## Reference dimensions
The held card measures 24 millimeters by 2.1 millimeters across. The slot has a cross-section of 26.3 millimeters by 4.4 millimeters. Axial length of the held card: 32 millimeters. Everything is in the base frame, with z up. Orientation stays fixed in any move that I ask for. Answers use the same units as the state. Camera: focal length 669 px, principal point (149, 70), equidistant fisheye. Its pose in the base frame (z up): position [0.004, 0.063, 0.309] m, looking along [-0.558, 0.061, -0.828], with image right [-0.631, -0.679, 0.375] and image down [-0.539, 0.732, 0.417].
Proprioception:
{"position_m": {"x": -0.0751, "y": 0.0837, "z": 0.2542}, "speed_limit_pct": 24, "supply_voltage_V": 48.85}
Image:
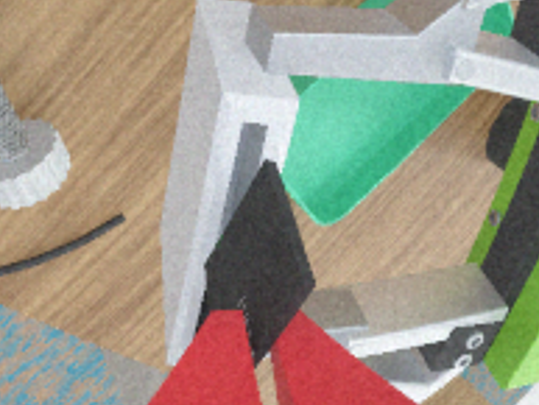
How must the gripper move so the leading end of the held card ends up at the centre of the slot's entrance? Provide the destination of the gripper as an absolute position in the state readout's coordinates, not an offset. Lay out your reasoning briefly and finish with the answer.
Now at {"x": -0.0751, "y": 0.0837, "z": 0.2542}
Move by {"x": 0.0025, "y": -0.0035, "z": -0.0016}
x: -0.0751 + 0.0025 = -0.0726
y: 0.0837 - 0.0035 = 0.0802
z: 0.2542 - 0.0016 = 0.2526
So: {"x": -0.0726, "y": 0.0802, "z": 0.2526}
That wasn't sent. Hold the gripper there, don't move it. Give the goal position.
{"x": -0.0751, "y": 0.0837, "z": 0.2542}
